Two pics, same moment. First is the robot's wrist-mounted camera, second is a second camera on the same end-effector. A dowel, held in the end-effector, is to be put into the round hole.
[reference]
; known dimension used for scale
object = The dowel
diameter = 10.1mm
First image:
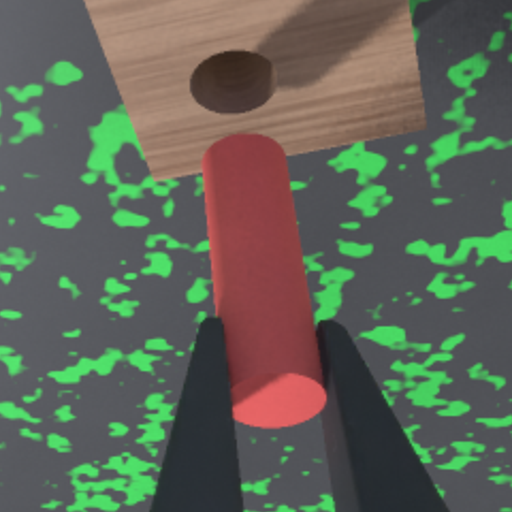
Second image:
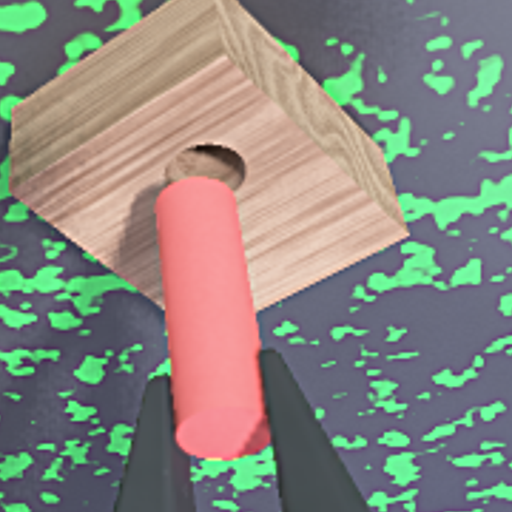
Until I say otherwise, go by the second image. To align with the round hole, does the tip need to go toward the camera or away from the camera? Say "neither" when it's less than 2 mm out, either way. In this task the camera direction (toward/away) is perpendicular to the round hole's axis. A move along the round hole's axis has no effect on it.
away

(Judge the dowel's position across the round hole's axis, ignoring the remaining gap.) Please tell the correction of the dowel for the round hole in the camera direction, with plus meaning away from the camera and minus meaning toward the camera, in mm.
+4.0 mm

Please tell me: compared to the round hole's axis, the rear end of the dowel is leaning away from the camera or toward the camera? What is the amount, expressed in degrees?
0°
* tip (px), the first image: x=243, y=162
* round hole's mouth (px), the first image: x=233, y=83
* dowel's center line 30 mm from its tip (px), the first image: x=272, y=380
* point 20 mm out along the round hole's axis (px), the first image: x=250, y=206
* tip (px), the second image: x=195, y=206
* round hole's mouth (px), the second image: x=205, y=173
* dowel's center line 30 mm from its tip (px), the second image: x=222, y=414
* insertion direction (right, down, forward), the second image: [0.02, -0.67, 0.74]
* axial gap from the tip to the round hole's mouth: 9.3 mm
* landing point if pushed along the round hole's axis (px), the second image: x=188, y=154
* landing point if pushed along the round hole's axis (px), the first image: x=236, y=107
